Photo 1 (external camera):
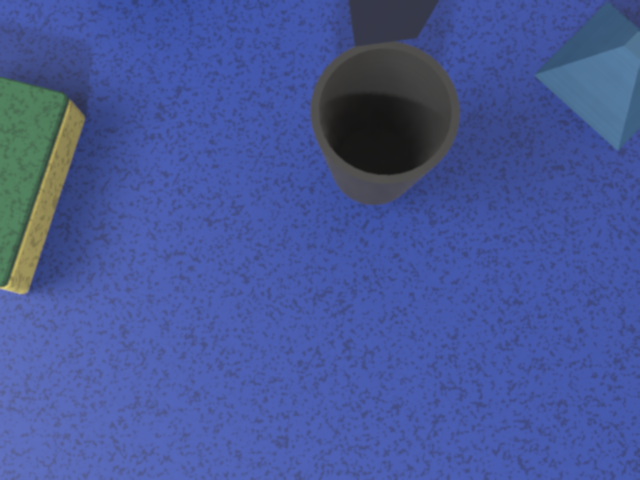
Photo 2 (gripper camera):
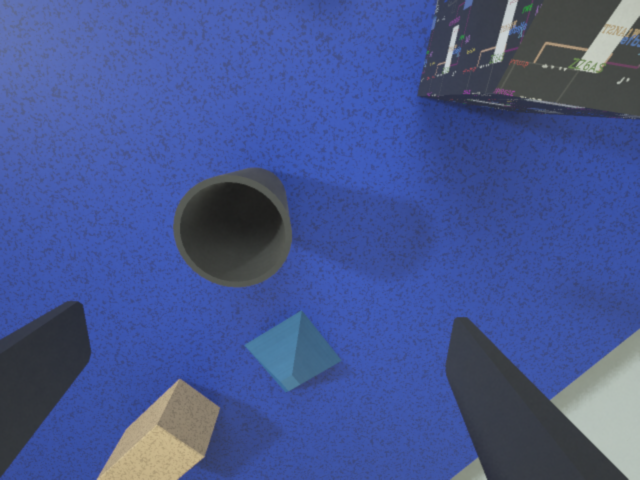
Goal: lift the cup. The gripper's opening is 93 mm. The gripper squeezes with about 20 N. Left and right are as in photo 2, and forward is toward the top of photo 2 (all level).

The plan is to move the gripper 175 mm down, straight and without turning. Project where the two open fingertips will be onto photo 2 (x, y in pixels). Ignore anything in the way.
(231, 186) and (368, 192)

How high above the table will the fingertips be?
14 mm

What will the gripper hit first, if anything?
The cup

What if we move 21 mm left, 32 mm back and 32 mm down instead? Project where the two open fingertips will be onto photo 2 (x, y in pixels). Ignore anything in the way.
(97, 356) and (355, 366)

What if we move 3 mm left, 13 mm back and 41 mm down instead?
(149, 298) and (403, 309)

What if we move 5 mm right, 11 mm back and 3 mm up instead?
(108, 371) and (467, 385)

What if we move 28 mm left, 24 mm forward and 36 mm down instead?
(49, 202) and (337, 215)

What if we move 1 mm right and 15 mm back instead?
(101, 377) and (445, 390)

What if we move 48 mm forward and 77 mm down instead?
(171, 117) and (402, 128)
